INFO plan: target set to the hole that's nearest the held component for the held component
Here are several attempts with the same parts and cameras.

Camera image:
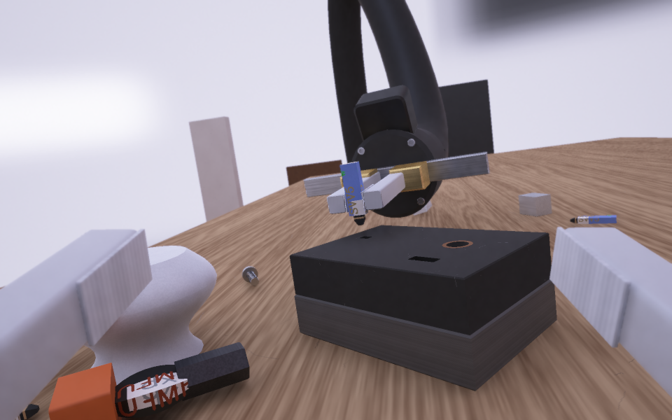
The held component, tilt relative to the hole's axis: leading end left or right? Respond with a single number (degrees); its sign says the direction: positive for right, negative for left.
3
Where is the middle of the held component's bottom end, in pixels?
(361, 224)
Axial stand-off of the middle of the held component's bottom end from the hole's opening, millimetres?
7 mm

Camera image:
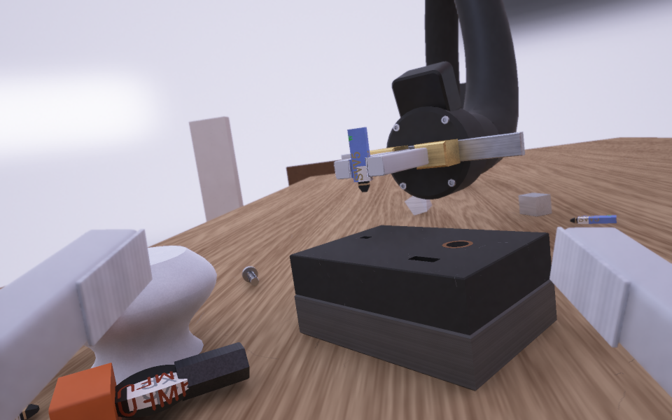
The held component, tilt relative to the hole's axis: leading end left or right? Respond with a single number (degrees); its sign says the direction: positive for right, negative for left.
0
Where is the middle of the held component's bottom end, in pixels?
(364, 191)
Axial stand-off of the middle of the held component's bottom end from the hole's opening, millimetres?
24 mm
